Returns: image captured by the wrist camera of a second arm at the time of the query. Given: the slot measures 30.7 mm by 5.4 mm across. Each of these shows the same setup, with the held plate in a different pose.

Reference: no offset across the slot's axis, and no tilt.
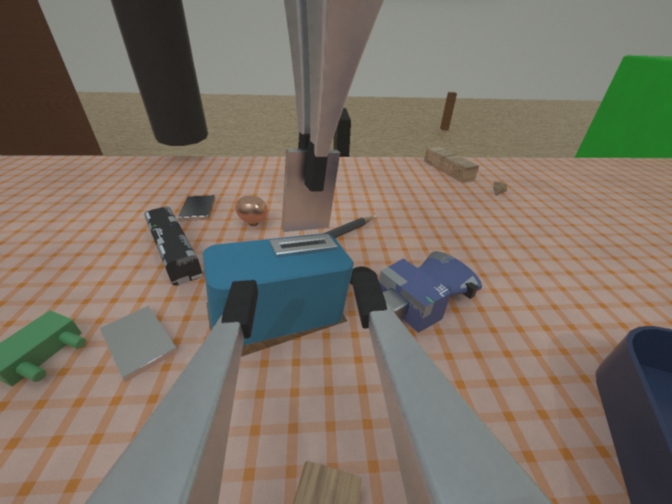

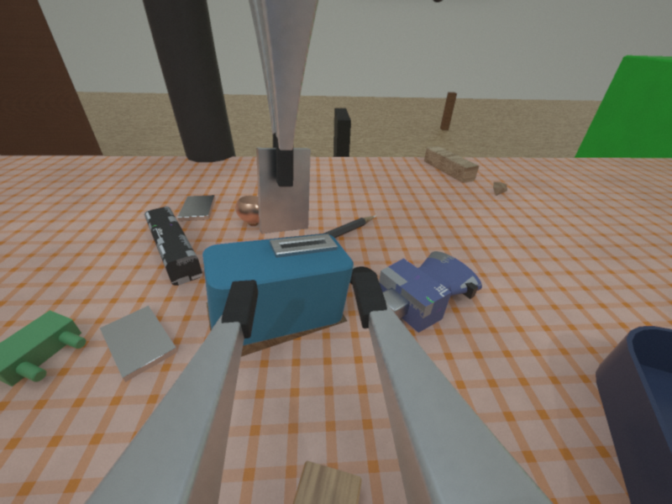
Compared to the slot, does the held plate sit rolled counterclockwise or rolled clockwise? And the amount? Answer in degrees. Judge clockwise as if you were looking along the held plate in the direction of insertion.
2° counterclockwise
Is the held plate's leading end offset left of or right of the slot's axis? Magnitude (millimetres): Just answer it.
13.0 mm left
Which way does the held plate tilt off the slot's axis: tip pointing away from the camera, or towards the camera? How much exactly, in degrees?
9° towards
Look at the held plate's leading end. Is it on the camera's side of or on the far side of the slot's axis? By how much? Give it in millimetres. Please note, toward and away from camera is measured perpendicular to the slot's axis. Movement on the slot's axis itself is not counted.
1.5 mm to the camera's side
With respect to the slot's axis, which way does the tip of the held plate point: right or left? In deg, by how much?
4° right
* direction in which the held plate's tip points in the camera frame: [-0.06, 0.91, 0.42]
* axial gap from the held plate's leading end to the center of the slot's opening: 9.2 mm

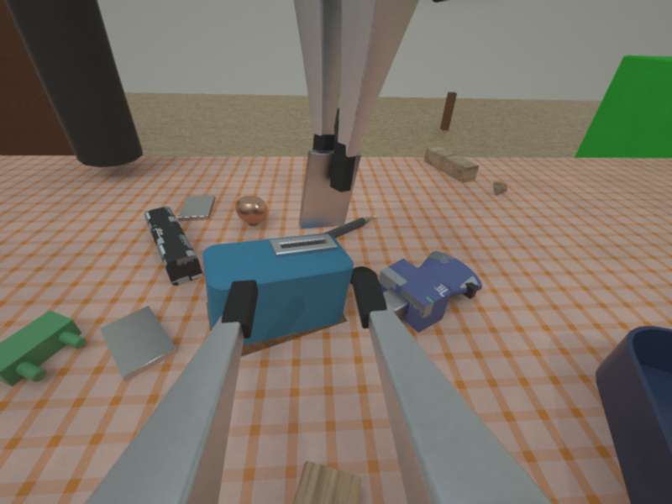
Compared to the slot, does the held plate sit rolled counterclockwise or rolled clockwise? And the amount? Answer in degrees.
1° clockwise
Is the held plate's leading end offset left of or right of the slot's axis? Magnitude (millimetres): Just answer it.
9.9 mm right
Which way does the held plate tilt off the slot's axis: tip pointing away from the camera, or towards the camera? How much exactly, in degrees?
5° away
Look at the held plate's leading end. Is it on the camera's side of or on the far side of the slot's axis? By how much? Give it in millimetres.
4.9 mm to the far side
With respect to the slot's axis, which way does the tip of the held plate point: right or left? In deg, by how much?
2° left
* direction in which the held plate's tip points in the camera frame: [-0.18, 0.77, 0.61]
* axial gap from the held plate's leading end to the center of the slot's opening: 11.8 mm

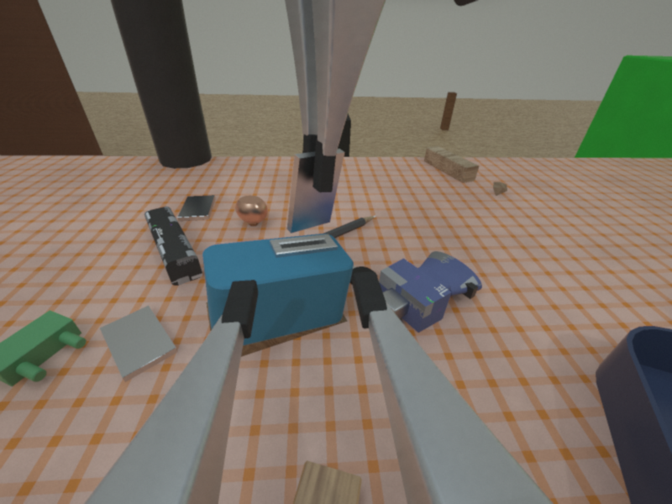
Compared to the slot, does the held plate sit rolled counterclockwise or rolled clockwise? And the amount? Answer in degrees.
14° counterclockwise
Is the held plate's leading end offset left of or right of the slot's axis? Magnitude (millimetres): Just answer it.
2.0 mm right
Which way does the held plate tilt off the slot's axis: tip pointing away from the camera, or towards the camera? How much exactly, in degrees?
6° away
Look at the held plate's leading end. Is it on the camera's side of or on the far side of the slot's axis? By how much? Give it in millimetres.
3.2 mm to the far side
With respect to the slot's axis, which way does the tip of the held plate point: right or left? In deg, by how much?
2° left
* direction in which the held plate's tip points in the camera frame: [-0.18, 0.75, 0.63]
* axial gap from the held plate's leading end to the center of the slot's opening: 11.2 mm

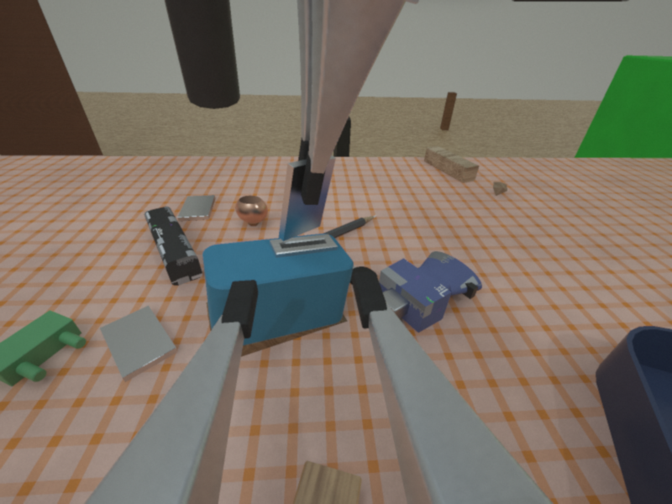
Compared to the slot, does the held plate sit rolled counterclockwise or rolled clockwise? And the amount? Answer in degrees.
21° counterclockwise
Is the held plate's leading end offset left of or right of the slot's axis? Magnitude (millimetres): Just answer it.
3.3 mm left
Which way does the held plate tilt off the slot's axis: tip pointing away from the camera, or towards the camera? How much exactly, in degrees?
8° away
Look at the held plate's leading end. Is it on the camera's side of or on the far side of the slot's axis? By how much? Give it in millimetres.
1.4 mm to the camera's side
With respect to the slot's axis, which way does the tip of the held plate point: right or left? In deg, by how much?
4° left
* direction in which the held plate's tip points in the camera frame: [-0.21, 0.73, 0.65]
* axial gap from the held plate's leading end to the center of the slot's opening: 8.9 mm
